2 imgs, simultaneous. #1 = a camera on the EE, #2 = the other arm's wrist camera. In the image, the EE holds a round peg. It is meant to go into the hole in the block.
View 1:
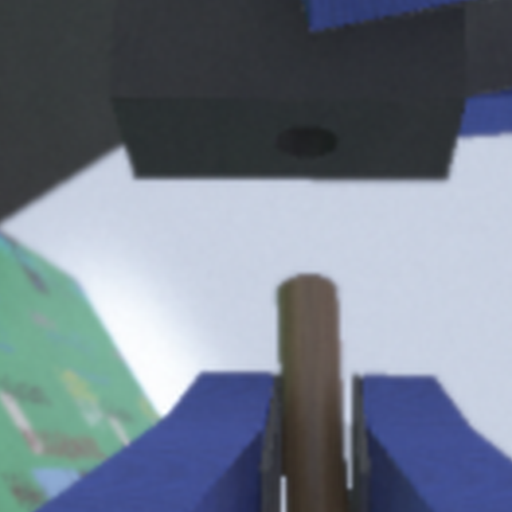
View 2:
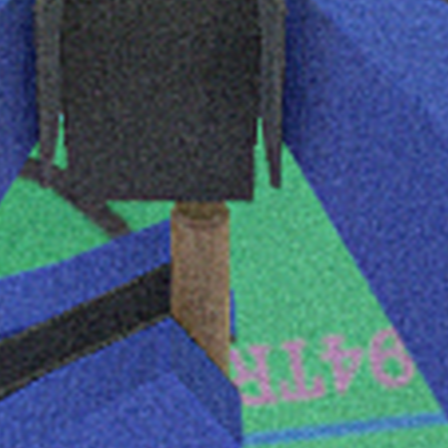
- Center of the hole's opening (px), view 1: (306, 142)
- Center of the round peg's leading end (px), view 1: (306, 282)
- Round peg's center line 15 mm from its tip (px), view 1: (312, 405)
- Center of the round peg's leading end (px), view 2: (200, 206)
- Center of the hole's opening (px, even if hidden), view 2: (160, 104)
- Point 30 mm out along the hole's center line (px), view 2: (160, 291)
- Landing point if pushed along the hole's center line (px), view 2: (202, 104)
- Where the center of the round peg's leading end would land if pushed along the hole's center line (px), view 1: (307, 162)
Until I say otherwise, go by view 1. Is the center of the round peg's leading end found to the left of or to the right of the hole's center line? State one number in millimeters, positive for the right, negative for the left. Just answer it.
0.1
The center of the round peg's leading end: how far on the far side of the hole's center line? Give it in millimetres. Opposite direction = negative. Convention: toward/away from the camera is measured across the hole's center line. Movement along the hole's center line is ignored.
4.8
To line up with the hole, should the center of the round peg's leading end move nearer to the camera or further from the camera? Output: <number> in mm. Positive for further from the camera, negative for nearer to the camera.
-4.8
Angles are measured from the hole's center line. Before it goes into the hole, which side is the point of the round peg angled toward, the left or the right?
It's angled toward the left.
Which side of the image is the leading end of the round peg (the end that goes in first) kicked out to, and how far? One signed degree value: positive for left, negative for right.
3°
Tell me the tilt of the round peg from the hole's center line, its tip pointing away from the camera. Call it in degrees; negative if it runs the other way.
-1
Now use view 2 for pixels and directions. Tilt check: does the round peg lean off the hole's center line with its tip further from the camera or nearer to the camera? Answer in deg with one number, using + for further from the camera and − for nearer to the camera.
2
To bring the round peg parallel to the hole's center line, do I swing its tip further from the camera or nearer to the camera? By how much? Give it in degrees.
2 deg nearer
